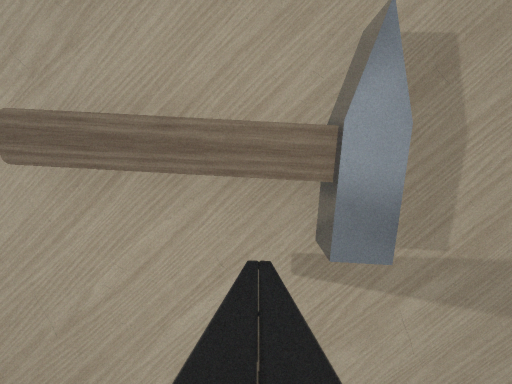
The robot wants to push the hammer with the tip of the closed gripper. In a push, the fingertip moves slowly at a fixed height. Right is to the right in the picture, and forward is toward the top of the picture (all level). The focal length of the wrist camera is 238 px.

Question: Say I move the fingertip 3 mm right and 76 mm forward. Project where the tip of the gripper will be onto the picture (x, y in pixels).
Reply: [266, 125]

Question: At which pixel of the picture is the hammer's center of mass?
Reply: [343, 162]

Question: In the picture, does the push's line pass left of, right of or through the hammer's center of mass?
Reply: Left of it

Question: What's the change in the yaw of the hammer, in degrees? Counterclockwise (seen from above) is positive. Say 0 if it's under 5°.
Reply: -31
